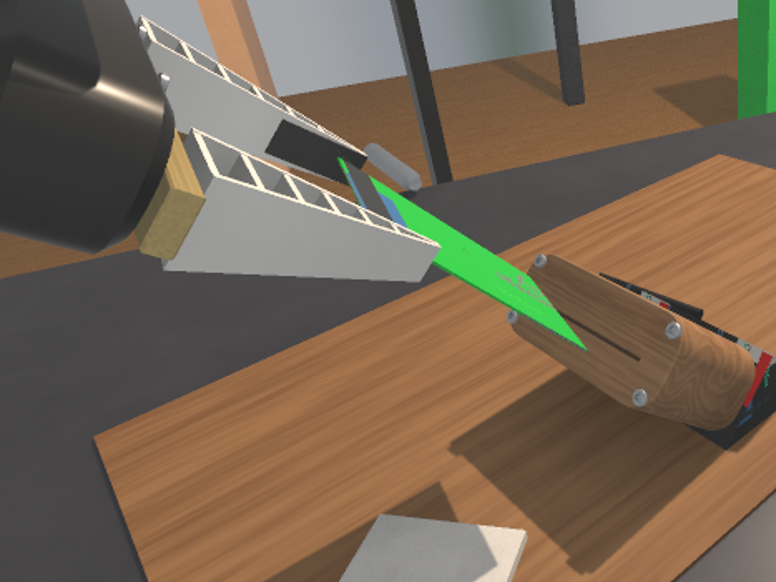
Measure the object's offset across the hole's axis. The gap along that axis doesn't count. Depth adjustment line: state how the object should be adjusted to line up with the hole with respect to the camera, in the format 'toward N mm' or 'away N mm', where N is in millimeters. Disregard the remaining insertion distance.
toward 5 mm

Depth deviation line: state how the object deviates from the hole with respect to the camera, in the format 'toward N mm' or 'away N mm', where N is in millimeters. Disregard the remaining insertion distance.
away 5 mm

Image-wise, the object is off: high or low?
High

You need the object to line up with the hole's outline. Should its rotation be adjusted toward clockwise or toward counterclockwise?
It should be adjusted toward counterclockwise.

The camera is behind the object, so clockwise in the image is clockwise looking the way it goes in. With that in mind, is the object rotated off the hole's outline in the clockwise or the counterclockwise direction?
It's rotated off in the clockwise direction.

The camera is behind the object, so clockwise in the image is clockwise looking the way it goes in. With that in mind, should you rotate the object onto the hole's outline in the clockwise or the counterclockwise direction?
Rotate it in the counterclockwise direction.

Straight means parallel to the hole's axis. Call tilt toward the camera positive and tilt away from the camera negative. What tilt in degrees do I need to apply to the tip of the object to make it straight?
-7°

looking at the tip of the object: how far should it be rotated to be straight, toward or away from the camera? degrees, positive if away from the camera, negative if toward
+7°

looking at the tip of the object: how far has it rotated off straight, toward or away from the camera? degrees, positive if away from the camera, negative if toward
-7°

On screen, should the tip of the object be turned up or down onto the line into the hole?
up

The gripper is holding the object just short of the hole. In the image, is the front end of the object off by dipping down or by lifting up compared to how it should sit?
down
